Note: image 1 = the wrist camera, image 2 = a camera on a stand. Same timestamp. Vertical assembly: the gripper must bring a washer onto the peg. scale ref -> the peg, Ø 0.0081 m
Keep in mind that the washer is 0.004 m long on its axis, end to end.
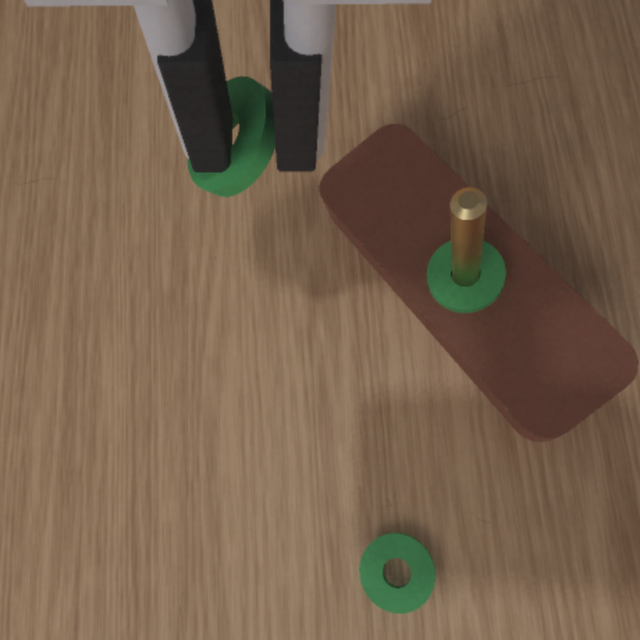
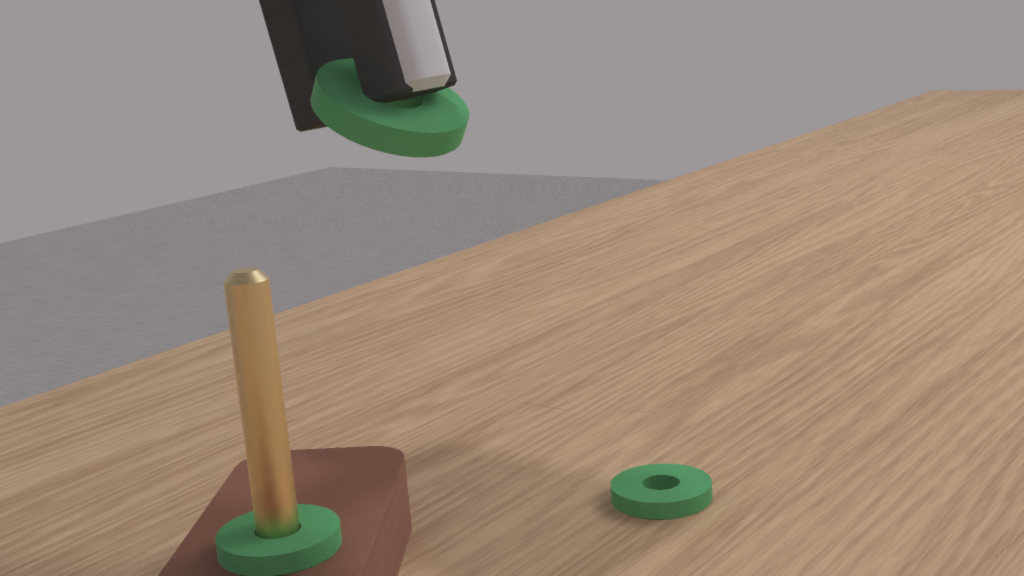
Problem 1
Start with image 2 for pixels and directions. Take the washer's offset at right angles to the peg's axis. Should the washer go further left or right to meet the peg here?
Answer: left
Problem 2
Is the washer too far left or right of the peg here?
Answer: right
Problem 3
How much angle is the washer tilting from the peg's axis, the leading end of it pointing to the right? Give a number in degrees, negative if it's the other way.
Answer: -18
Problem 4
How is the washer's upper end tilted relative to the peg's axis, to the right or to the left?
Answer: right
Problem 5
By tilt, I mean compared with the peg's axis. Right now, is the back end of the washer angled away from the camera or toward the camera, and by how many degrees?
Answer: Toward the camera, 21 degrees
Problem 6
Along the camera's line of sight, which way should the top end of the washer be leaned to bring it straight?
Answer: Away from the camera
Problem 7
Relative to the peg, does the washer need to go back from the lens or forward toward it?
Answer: Back from the lens, 37.0 mm.
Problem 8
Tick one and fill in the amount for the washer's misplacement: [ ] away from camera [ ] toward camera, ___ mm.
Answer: Toward camera, 37.0 mm
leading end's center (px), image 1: (239, 142)
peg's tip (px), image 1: (468, 200)
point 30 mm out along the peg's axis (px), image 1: (471, 125)
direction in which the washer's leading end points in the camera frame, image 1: [0.66, 0.17, 0.73]
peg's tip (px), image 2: (245, 270)
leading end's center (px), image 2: (387, 119)
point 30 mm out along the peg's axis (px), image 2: (223, 101)
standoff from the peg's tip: 28.1 mm
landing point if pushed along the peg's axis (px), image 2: (404, 302)
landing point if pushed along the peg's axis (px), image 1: (279, 203)
